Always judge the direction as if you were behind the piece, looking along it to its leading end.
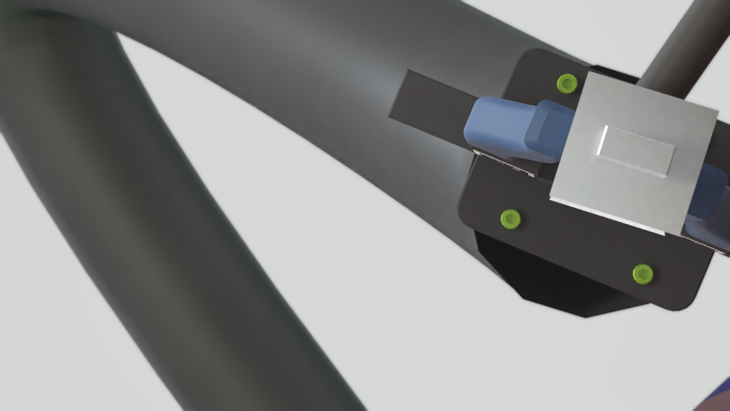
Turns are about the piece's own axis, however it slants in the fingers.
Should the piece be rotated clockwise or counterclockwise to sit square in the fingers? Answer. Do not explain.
Counterclockwise
